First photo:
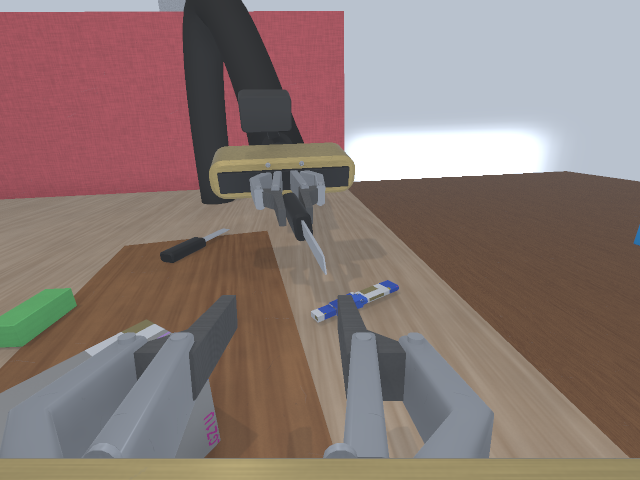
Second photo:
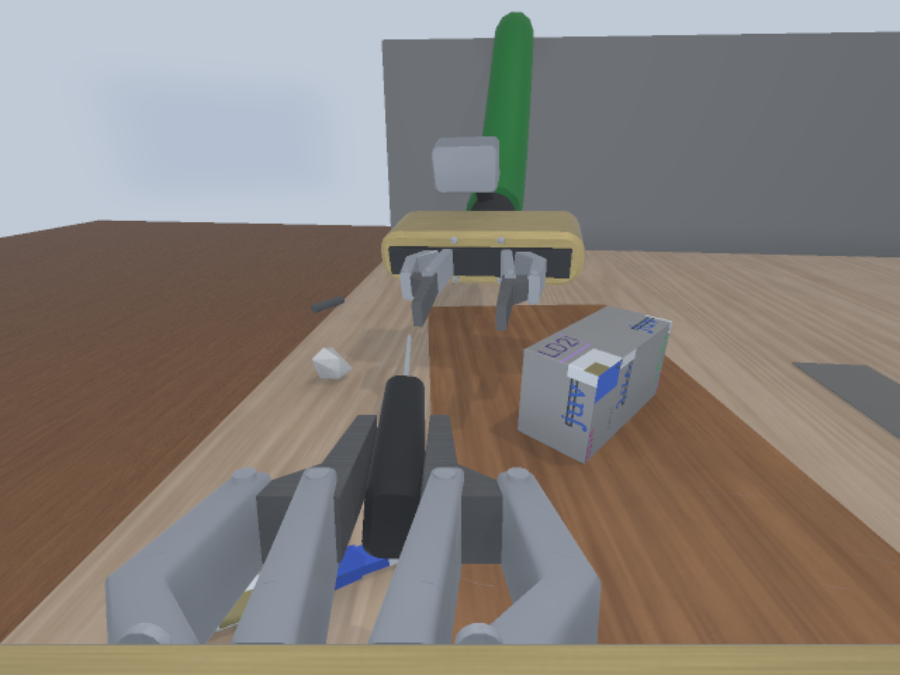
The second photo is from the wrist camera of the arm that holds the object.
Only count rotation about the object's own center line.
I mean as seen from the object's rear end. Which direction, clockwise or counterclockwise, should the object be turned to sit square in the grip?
Counterclockwise

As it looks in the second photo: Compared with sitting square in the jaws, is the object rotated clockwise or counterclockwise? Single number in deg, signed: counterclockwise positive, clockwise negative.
-6.9

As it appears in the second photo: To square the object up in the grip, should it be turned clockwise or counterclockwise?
Counterclockwise
